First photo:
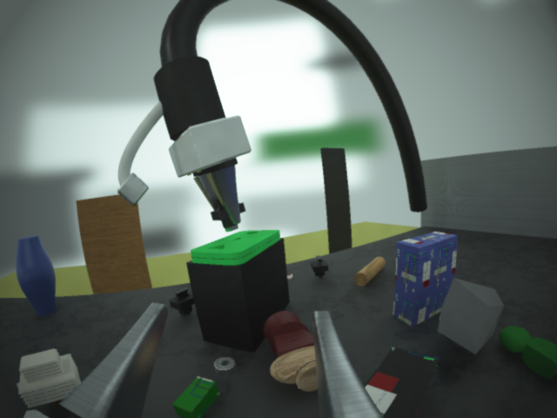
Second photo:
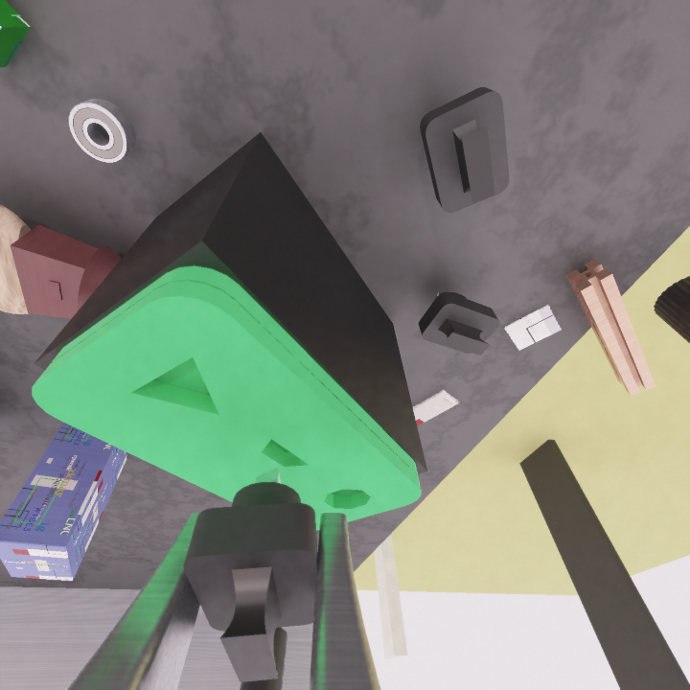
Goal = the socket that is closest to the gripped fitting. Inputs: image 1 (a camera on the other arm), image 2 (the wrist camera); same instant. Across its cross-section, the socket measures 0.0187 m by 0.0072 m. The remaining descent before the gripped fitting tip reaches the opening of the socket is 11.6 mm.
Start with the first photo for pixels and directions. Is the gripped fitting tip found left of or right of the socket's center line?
left

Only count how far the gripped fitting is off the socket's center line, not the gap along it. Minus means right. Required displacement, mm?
-2.6 mm

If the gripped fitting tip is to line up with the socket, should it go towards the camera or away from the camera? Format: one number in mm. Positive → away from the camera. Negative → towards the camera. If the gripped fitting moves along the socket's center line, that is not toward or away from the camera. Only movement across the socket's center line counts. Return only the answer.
3.4

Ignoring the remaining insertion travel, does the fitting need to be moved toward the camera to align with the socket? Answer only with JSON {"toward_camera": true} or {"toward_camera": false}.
{"toward_camera": false}

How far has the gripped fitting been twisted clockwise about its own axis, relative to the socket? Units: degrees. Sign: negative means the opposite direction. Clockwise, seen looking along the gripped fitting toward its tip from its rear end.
33

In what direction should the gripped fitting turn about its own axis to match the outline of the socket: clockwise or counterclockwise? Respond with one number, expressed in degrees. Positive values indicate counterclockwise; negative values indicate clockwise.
33

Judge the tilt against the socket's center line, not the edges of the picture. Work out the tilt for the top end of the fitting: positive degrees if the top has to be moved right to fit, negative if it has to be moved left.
+11°

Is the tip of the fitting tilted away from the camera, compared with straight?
Yes

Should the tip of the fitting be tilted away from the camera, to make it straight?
No
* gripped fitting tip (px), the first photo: (233, 229)
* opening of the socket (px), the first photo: (236, 239)
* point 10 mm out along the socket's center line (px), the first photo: (235, 230)
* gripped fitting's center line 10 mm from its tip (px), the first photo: (230, 221)
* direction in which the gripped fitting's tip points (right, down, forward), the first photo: [0.26, 0.95, 0.15]
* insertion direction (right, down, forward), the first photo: [0.09, 0.99, 0.07]
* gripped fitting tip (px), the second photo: (270, 487)
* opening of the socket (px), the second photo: (282, 456)
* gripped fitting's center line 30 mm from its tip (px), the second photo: (256, 614)
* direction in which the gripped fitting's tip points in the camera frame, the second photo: [-0.07, -0.54, 0.84]
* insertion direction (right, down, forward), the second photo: [-0.04, -0.69, 0.73]
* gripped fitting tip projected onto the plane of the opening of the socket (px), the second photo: (274, 449)
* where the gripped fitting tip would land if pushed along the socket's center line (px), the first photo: (234, 240)
